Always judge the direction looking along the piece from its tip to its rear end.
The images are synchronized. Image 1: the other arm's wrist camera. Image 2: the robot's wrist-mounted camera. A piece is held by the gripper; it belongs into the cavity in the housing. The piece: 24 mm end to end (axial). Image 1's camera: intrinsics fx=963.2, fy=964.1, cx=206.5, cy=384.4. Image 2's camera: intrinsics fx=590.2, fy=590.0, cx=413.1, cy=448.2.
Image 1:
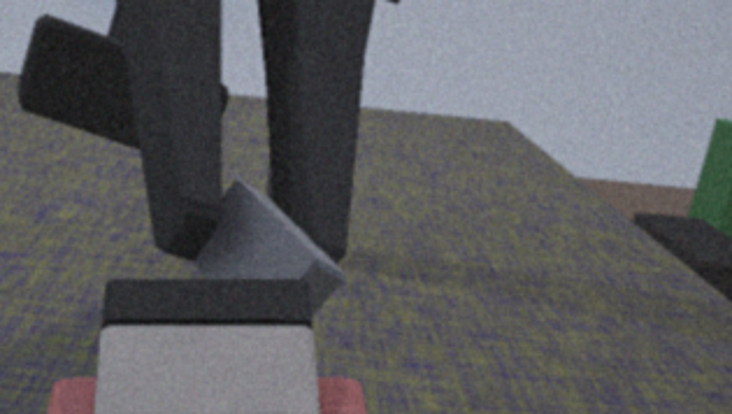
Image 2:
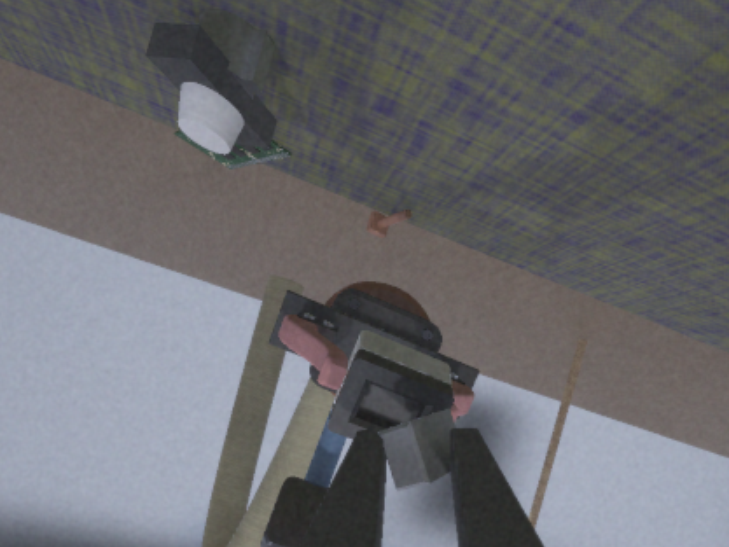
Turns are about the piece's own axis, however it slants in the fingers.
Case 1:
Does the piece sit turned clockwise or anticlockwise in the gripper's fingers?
clockwise
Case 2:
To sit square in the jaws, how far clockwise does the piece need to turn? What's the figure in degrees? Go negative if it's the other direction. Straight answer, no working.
-18.5
